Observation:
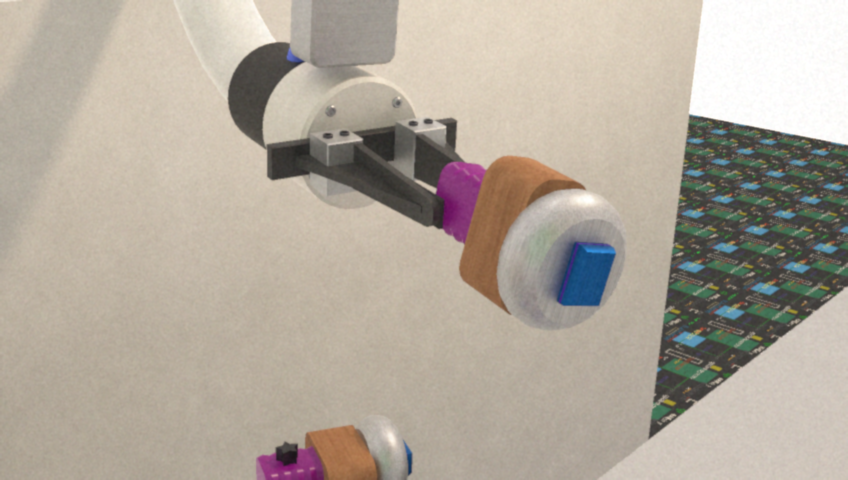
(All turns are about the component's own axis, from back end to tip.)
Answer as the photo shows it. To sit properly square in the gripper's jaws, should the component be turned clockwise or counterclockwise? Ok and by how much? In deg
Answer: counterclockwise, 14°
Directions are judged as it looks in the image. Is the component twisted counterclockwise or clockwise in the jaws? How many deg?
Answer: clockwise, 14°
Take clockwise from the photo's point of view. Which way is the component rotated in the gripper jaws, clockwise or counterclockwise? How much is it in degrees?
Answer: clockwise, 14°
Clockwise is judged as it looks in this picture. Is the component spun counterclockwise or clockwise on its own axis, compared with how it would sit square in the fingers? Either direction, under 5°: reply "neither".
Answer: clockwise
